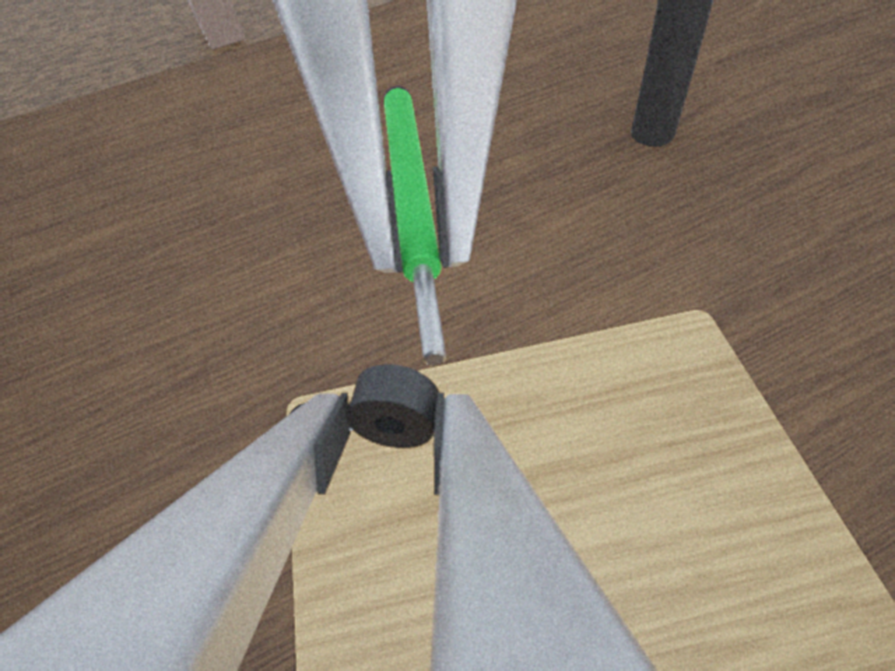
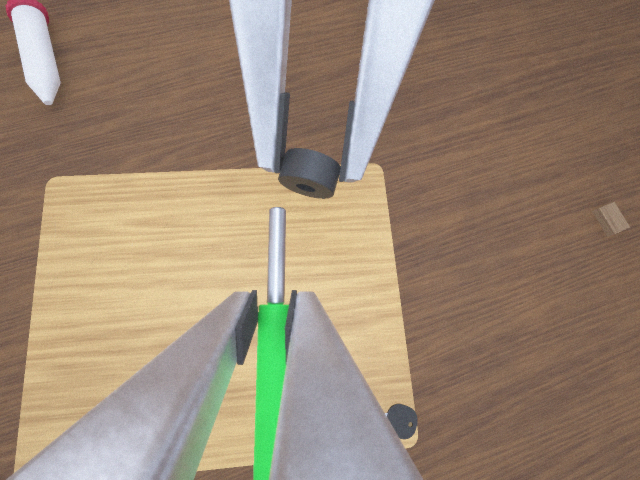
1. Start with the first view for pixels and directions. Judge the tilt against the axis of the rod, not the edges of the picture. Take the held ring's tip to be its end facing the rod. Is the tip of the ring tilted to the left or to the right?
The tip is tilted to the right.
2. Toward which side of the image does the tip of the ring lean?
Right
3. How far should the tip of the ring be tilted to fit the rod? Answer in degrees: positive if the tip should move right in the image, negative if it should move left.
-15°
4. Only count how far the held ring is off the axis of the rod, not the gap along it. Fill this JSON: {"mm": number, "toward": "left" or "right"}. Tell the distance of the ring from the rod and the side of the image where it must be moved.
{"mm": 10.1, "toward": "right"}
